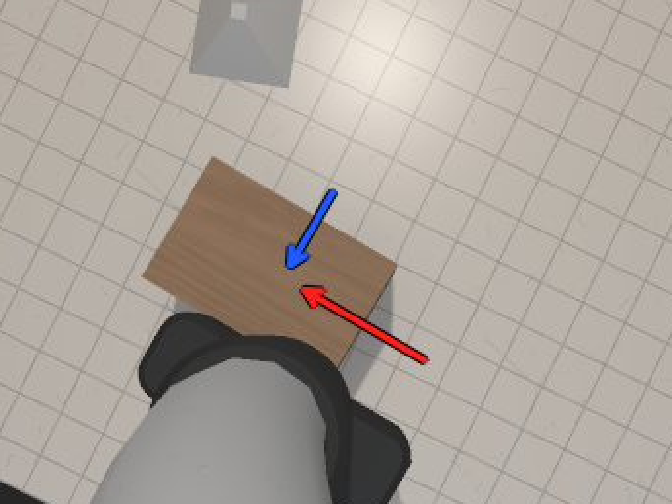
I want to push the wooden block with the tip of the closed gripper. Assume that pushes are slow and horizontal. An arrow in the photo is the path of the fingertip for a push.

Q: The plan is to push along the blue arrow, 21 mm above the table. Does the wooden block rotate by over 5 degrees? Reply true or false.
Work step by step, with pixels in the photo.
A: The push goes from (332, 192) to (290, 264).
In the photo, it goes mostly down.
The center of mass is at (278, 276).
The push's line passes through the center of mass.
Pushing down, through the center of mass, slides it with almost no turn.
Answer: false
